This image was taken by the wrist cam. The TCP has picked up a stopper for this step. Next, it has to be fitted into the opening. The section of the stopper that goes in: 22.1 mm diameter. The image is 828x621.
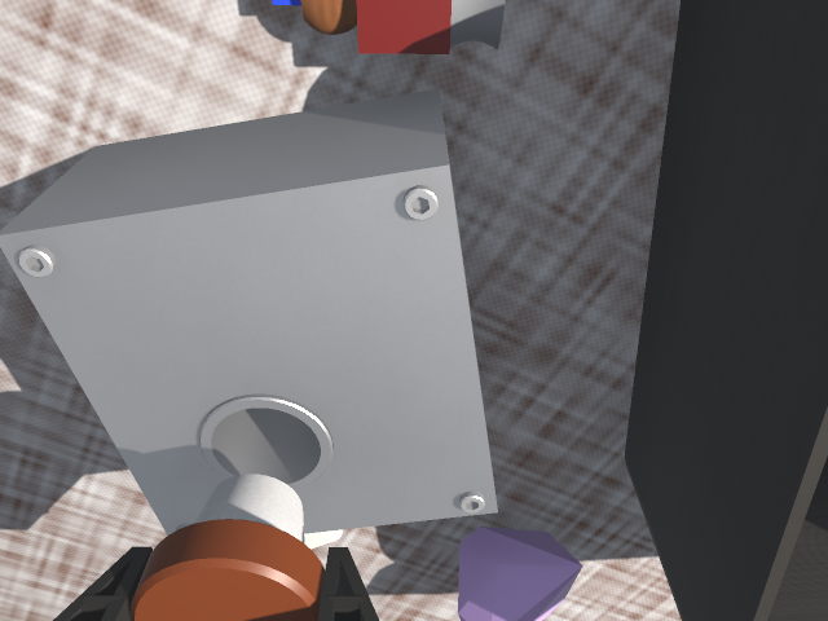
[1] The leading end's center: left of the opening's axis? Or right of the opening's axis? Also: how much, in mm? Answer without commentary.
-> 0.9 mm right
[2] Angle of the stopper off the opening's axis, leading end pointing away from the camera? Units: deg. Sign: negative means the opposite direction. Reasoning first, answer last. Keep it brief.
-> If it were straight, the stopper would be seen about 52° from end-on
It's seen about 48° from end-on
Its tail end leans 52 - 48 = 4° towards the camera, so its leading end points away from the camera
Final answer: 4
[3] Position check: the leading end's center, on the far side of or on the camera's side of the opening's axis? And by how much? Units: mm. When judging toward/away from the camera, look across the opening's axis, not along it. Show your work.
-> Leading end at (255, 508), opening at (266, 448)
Gap along the axis ≈ 14.1 mm
Pushed straight in, it lands at (268, 455)
Its miss has a component of 5.9 px away from the camera
Scale that way ≈ 3.32 px/mm
Offset = 5.9 / 3.32 = 1.8 mm
Final answer: 1.8 mm to the far side
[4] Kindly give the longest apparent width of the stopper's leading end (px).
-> 95
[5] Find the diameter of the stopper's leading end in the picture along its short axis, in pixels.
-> 66
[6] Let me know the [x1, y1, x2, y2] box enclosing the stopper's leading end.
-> [208, 474, 302, 540]
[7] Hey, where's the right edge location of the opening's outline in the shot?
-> (319, 459)
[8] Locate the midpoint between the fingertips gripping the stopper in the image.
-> (244, 564)
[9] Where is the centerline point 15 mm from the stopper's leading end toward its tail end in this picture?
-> (240, 573)
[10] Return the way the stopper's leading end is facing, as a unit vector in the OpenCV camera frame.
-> [-0.02, -0.50, 0.87]
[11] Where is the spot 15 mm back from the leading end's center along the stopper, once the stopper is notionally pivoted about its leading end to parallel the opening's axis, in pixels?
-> (239, 577)
